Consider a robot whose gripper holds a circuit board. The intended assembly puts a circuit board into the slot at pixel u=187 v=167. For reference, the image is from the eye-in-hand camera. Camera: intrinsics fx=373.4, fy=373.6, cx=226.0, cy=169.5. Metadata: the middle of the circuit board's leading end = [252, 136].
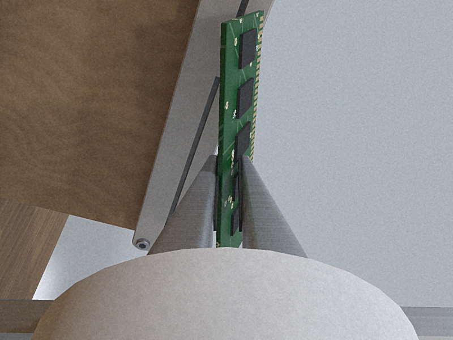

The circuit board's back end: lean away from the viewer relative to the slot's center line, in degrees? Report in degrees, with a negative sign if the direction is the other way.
-6
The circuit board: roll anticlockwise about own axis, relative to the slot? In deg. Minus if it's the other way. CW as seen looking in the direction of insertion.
+18
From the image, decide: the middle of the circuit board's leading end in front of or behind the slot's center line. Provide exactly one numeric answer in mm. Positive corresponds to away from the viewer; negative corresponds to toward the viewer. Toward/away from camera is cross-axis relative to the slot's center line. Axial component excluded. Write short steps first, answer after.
Leading end at [252, 136], slot at [187, 167]
Gap along the axis ≈ 11.9 mm
Pushed straight in, it lands at [251, 120]
Its miss has a component of 51.1 px toward the viewer
Scale that way ≈ 2.14 px/mm
Offset = 51.1 / 2.14 = 23.9 mm
Final answer: -23.9
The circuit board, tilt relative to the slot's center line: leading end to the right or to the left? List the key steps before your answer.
Leading end at [252, 136]
30 mm back along its center line: [222, 175]
If it were straight, that would be at [256, 189]
The difference has a component of 35.3 px to the left
At about 3.47 px/mm, that's 35.3 / 3.47 = 10.2 mm
Its back end leans asin(10.2 / 30) = 20° that way, so its leading end points to the right
Final answer: Right
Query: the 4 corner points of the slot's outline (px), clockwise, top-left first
[214, 79], [220, 81], [166, 233], [162, 232]
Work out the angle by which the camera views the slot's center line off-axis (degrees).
36°
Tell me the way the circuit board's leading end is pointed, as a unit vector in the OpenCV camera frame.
[0.34, -0.44, 0.83]
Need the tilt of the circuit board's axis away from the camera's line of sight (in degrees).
28°
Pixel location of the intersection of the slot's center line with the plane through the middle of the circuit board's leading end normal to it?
[184, 185]
